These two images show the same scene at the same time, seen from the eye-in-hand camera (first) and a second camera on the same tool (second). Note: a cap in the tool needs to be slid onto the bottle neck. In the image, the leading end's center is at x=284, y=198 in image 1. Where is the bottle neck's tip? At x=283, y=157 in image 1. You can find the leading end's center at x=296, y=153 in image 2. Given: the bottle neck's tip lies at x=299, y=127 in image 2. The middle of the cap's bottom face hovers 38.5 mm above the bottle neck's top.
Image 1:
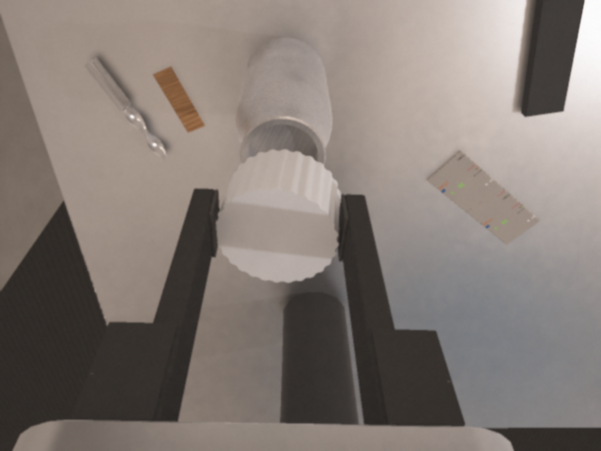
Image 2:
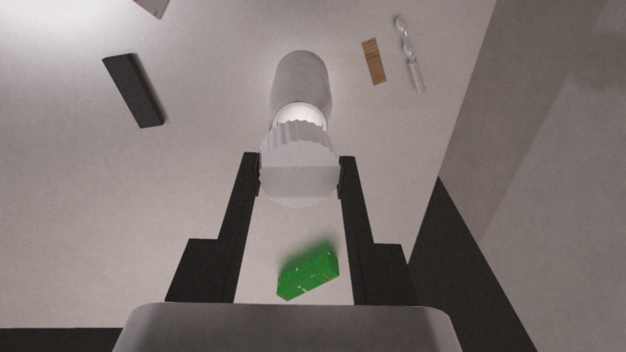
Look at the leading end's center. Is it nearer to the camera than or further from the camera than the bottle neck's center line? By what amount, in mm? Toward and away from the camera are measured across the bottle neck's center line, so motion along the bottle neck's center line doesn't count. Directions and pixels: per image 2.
nearer, 0.2 mm

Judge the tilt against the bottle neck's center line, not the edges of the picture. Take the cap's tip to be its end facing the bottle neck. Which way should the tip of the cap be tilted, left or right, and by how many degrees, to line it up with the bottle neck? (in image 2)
Right, 6 degrees

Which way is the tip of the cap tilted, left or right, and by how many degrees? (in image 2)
Left, 6 degrees

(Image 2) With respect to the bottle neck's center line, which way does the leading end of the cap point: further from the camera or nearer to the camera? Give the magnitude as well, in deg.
further, 3°

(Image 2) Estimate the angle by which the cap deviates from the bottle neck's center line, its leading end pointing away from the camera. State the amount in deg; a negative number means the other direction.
3

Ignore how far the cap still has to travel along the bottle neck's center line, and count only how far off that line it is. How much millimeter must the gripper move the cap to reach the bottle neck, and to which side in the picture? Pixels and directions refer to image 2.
1.4 mm to the right

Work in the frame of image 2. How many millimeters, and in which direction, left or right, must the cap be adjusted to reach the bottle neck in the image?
1.4 mm, right

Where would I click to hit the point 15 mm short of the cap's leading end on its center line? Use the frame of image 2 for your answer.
x=298, y=164

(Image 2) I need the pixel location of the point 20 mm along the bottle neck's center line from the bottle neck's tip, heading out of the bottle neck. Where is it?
x=299, y=140

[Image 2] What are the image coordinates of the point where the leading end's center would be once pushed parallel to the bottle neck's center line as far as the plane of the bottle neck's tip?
x=298, y=127

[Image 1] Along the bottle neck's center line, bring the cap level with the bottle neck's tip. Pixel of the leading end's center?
x=285, y=157

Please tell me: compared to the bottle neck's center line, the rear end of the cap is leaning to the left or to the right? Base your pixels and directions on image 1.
left
